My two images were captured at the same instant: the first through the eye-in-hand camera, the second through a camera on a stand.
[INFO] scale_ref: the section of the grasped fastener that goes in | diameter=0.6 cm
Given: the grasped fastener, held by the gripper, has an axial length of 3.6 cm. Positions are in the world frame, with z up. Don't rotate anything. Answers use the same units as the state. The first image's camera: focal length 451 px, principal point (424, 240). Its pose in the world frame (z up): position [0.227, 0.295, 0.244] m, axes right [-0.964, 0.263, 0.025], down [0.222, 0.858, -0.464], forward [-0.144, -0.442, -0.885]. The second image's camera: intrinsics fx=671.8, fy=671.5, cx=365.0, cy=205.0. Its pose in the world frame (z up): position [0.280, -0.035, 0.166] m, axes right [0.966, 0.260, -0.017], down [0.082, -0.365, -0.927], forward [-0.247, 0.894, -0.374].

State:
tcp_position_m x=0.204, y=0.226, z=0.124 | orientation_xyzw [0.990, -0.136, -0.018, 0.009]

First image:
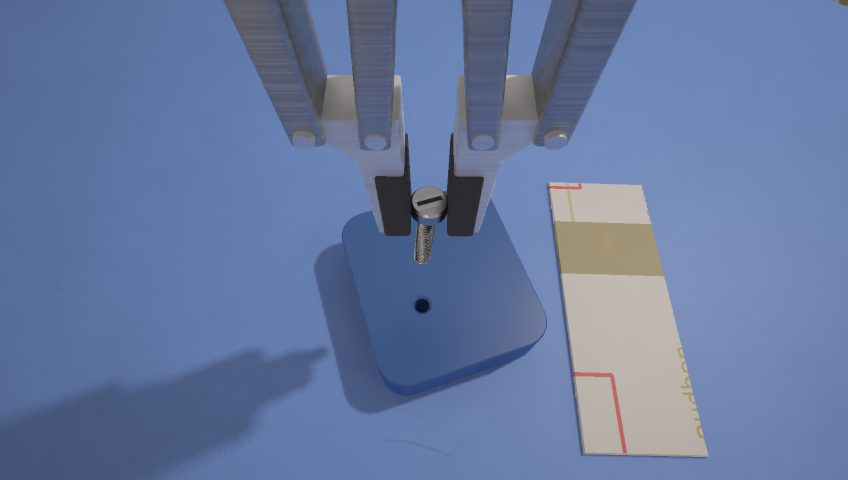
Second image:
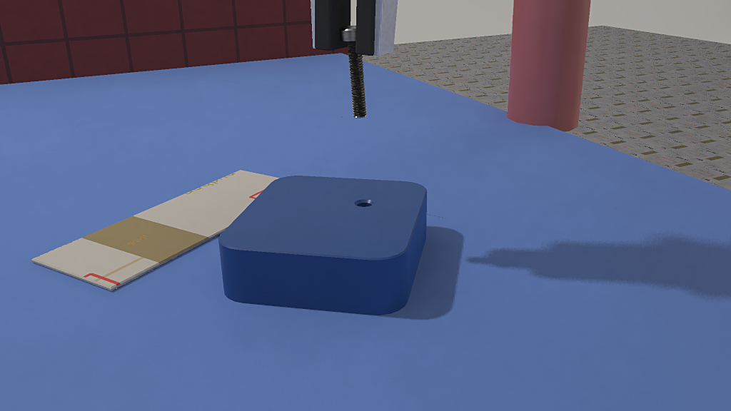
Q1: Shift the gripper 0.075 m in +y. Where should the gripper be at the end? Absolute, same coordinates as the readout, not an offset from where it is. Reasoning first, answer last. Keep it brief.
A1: Now at x=0.204, y=0.226, z=0.124
Move by x=0.000, y=0.075, z=0.000
x: 0.204 + 0.000 = 0.204
y: 0.226 + 0.075 = 0.301
z: 0.124 + 0.000 = 0.124
=> x=0.204, y=0.301, z=0.124

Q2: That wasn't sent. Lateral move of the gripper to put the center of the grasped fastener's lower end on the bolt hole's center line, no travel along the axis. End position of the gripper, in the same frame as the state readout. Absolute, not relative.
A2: x=0.204, y=0.230, z=0.124
